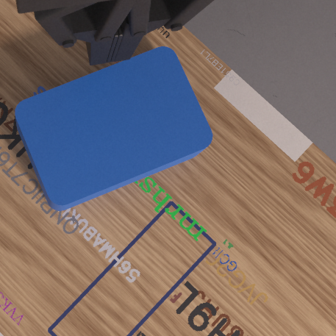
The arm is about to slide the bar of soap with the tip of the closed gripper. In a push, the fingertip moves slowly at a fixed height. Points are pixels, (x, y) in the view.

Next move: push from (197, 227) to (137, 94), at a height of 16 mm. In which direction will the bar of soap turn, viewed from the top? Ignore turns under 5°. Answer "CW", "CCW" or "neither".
CCW

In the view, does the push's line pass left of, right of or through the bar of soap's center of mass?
Right of it

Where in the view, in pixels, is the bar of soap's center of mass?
(110, 129)

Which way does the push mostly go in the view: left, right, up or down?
up
